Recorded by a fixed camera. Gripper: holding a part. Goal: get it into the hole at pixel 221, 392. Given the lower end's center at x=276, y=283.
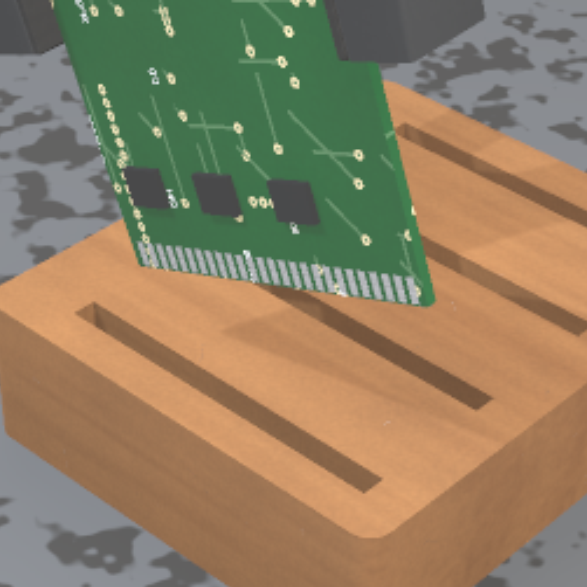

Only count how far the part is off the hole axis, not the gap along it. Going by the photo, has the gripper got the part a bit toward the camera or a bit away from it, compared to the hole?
A bit toward the camera, 4.5 mm.
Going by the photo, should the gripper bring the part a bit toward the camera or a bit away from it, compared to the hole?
A bit away from the camera, 4.5 mm.
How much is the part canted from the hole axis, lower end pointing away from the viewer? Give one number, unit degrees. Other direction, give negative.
-12.8
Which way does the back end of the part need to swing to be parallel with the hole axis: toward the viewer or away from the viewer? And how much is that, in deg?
12.8° toward
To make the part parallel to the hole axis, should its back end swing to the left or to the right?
Right
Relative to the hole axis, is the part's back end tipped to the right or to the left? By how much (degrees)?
16.5° left
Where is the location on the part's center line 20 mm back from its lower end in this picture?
x=233, y=138
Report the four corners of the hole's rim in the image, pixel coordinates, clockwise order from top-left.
x=73, y=313, x=93, y=301, x=383, y=479, x=364, y=493
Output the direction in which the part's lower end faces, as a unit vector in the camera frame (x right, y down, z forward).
[0.26, 0.82, 0.51]
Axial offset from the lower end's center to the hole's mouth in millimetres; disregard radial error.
21.8 mm
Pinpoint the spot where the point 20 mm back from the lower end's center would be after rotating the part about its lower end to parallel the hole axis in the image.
x=279, y=148
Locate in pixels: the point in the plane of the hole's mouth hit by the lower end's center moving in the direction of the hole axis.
x=273, y=413
